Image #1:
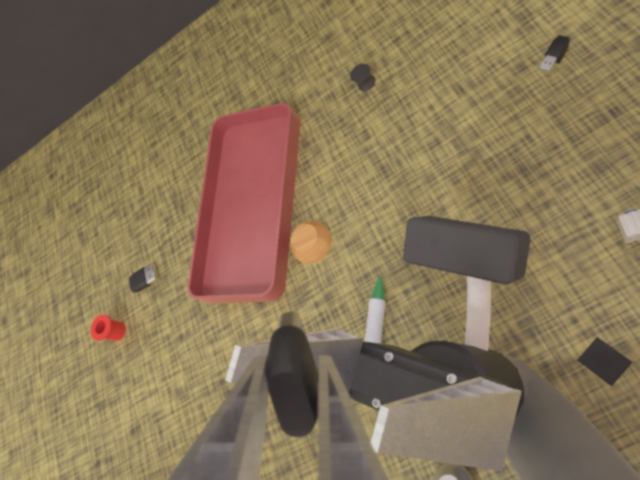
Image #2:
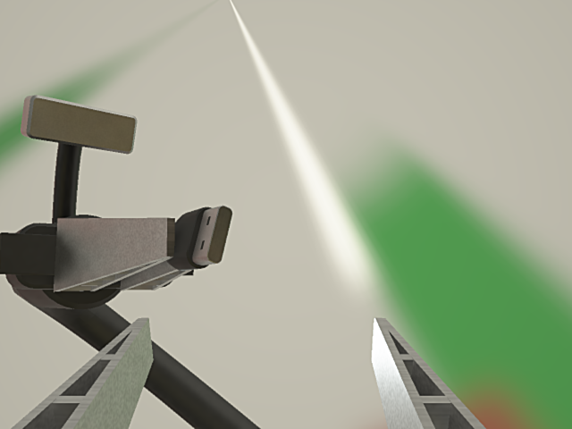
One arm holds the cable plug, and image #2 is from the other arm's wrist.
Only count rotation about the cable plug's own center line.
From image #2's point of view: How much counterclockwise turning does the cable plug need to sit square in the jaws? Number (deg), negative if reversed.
15
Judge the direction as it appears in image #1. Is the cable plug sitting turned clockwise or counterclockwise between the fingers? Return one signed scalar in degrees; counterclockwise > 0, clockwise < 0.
15
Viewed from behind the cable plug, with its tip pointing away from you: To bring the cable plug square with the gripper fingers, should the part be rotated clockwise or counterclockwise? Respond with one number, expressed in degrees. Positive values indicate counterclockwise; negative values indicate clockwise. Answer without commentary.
-15
